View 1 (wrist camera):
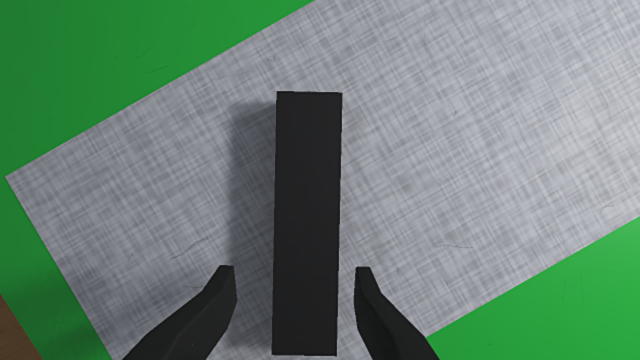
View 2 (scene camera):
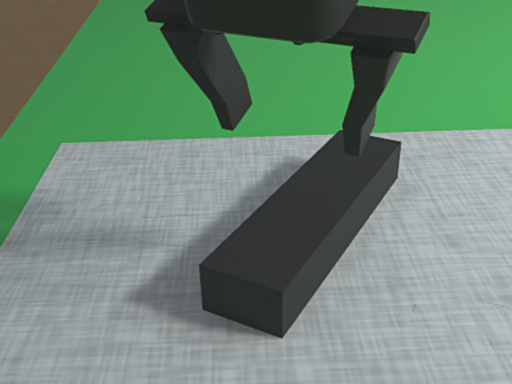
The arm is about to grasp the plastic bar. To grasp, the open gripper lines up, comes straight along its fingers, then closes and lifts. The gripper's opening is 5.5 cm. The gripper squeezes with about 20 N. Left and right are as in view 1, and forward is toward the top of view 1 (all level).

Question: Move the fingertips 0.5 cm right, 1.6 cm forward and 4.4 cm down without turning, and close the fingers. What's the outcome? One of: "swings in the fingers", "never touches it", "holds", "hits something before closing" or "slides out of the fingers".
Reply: holds

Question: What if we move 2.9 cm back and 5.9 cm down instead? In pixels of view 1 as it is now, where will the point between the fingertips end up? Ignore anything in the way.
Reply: (302, 294)

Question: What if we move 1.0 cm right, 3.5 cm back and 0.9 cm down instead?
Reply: (316, 348)
